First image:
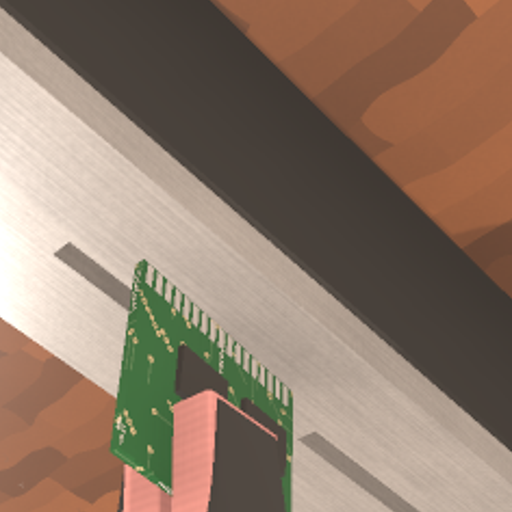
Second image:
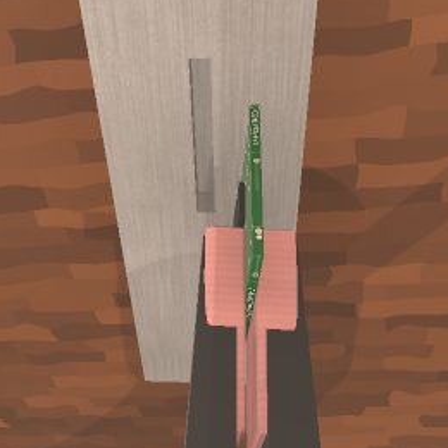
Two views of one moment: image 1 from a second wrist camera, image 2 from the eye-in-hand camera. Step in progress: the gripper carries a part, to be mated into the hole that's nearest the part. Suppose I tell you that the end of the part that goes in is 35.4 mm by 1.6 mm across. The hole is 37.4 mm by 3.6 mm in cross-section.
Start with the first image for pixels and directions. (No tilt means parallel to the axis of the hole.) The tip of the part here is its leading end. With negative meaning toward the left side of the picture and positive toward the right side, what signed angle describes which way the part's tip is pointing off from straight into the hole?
-2°

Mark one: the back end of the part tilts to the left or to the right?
right

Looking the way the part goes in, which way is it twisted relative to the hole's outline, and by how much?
Clockwise, 5°

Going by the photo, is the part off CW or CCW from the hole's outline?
It's off 5° CW.

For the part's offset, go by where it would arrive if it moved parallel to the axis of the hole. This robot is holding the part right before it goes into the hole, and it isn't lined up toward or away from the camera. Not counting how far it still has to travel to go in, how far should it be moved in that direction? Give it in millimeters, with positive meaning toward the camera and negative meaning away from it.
-1 mm

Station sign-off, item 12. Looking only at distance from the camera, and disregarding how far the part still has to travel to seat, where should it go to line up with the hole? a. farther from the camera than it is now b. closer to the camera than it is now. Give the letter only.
a

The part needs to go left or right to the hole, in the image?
Left
